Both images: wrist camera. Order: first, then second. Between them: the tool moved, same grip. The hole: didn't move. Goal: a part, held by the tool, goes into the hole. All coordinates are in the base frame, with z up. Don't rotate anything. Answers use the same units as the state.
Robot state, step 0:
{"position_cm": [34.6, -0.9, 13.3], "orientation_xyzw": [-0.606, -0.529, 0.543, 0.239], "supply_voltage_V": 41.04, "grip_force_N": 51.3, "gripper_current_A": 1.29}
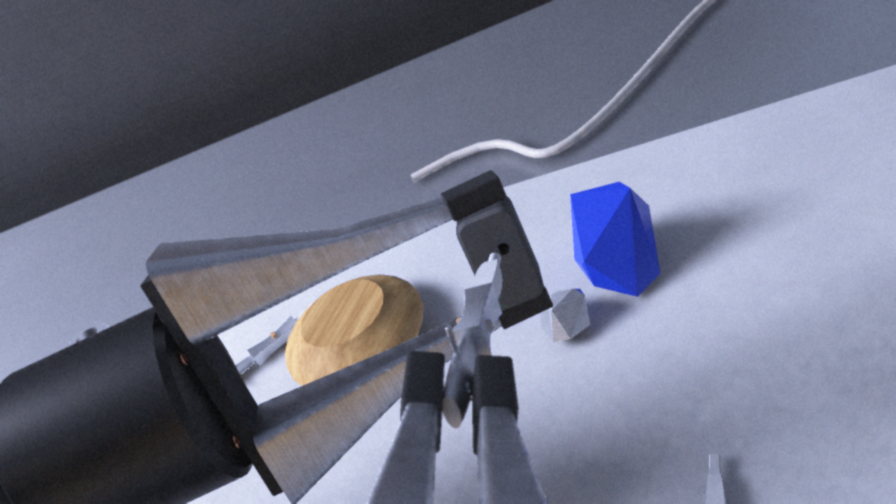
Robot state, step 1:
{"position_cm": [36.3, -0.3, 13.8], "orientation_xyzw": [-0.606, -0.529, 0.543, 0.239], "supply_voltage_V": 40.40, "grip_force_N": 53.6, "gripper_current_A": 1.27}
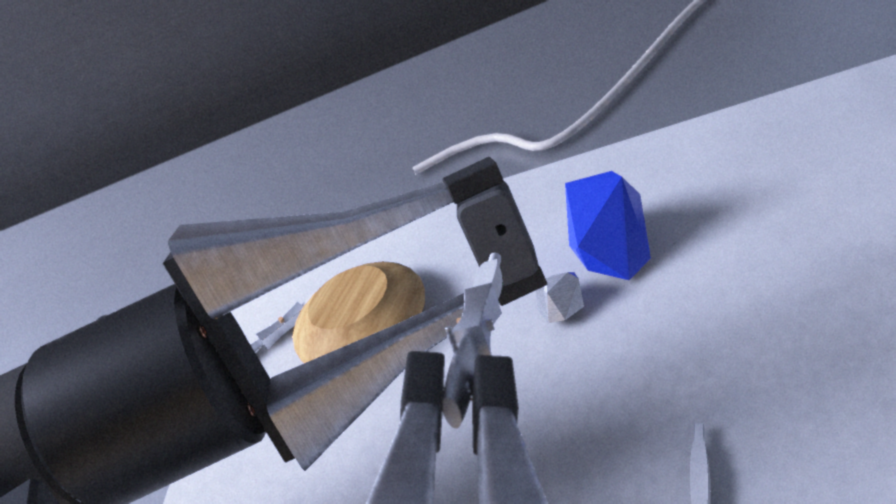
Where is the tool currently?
[36.3, -0.3, 13.8]

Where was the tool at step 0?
[34.6, -0.9, 13.3]
